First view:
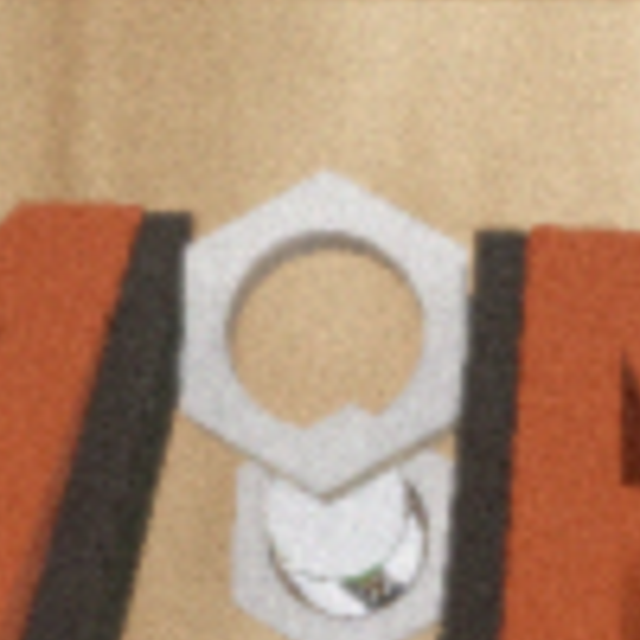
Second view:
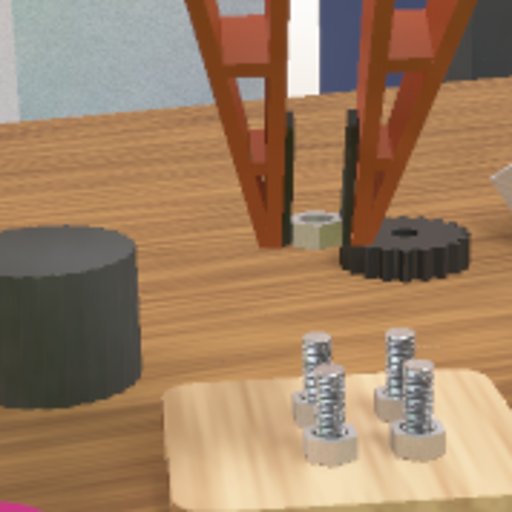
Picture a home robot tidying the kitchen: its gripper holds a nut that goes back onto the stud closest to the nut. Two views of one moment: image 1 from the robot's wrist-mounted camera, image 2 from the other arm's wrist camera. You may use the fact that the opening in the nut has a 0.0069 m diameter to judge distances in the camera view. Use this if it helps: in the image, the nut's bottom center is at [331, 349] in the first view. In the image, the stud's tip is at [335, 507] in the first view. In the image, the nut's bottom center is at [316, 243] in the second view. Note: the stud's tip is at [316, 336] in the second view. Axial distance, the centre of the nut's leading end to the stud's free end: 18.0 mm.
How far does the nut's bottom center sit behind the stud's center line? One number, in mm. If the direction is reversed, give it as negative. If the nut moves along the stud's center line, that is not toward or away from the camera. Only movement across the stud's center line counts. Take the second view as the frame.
4
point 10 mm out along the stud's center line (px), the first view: [324, 482]
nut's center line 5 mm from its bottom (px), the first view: [324, 330]
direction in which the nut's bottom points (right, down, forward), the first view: [-0.01, 0.28, 0.96]
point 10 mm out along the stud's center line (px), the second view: [316, 288]
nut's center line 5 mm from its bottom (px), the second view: [315, 218]
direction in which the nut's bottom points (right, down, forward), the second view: [0.03, 0.95, 0.32]
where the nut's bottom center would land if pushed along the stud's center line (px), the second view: [317, 329]
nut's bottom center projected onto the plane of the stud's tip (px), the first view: [351, 408]
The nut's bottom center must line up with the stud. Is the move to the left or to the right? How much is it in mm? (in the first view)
left, 1 mm
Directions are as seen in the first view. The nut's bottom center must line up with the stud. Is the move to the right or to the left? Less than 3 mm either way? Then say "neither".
neither
